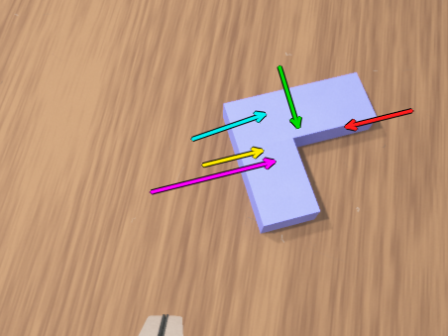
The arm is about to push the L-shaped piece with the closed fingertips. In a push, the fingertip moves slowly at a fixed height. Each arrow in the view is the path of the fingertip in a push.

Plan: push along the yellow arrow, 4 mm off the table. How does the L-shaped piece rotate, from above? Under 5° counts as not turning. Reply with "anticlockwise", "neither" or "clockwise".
neither
